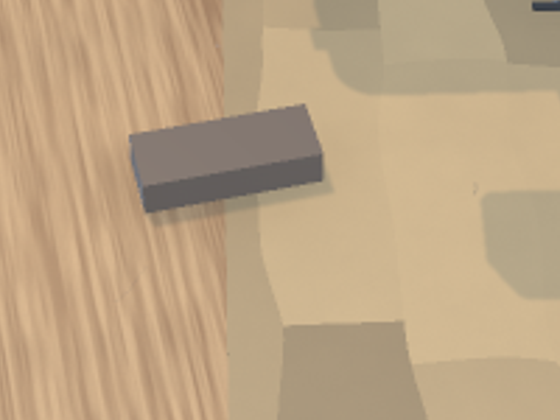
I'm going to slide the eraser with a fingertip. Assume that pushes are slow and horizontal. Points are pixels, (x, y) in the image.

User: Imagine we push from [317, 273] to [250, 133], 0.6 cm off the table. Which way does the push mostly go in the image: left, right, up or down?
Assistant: up

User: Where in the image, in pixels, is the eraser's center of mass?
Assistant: [226, 157]

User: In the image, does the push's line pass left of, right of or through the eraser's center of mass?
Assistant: Right of it

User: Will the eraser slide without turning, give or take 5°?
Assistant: No.
